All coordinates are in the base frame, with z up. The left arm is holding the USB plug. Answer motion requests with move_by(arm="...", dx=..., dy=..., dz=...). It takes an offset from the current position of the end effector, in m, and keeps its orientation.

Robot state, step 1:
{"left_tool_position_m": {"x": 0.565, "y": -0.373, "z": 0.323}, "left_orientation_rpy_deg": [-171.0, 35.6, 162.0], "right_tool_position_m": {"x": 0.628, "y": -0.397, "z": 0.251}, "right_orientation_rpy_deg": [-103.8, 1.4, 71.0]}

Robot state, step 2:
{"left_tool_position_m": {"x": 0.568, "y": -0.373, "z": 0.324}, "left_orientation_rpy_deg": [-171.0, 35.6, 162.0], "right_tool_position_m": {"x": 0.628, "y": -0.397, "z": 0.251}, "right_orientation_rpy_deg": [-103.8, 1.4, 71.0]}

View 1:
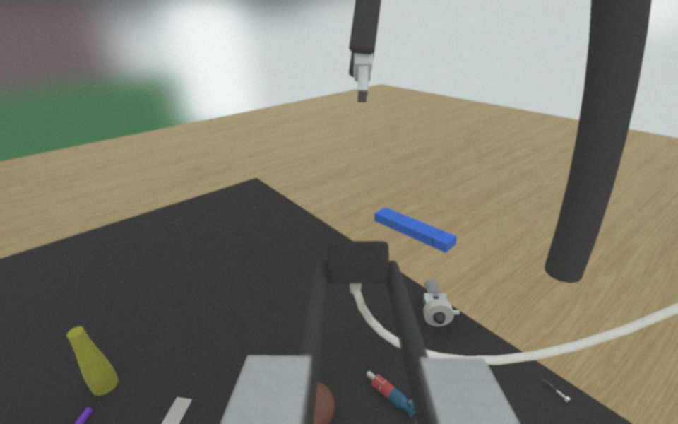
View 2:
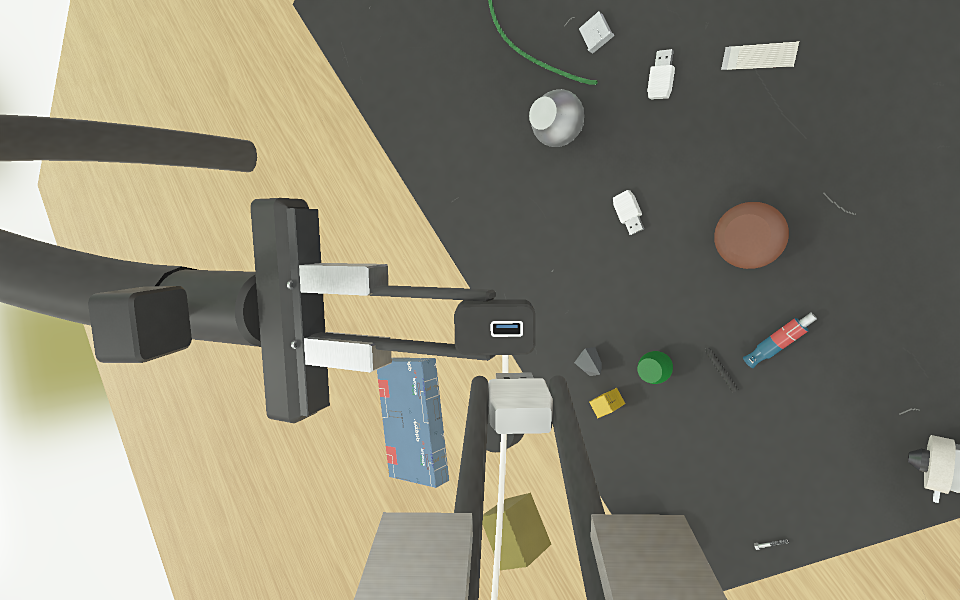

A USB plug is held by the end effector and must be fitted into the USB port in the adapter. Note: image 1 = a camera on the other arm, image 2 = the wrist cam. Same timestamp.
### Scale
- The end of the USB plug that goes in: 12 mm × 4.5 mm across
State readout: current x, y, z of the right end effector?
{"x": 0.628, "y": -0.397, "z": 0.251}

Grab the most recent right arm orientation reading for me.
[-103.8, 1.4, 71.0]

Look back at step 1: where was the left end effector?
{"x": 0.565, "y": -0.373, "z": 0.323}
